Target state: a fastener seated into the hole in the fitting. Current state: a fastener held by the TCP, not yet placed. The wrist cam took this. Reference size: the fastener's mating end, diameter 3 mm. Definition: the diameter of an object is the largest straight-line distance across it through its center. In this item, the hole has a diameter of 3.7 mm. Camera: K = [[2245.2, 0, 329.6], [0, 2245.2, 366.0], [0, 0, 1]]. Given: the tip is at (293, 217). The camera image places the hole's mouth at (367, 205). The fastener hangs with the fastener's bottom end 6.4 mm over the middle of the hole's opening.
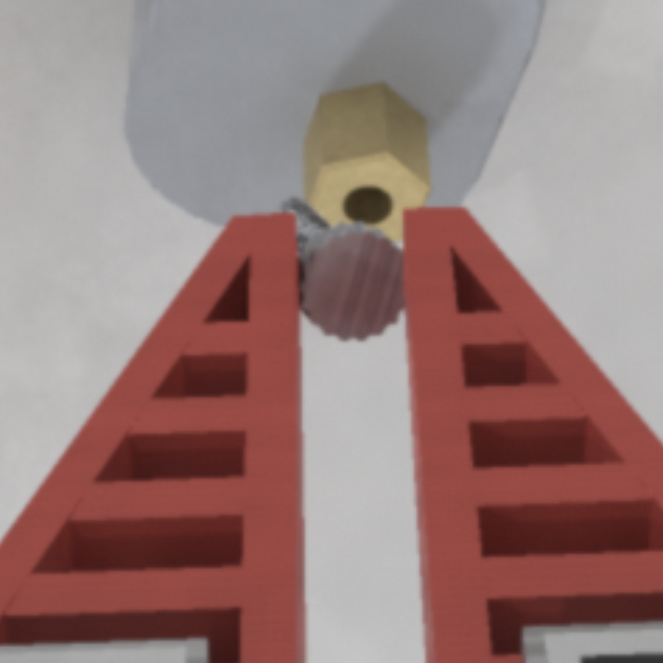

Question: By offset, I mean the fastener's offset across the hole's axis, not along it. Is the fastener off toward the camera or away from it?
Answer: toward

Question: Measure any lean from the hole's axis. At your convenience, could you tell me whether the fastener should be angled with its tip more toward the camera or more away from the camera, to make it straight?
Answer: Toward

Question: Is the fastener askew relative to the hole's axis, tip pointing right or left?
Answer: Left
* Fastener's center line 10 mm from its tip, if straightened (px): (294, 312)
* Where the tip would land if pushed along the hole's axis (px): (293, 161)
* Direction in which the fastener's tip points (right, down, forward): [-0.23, -0.30, 0.92]
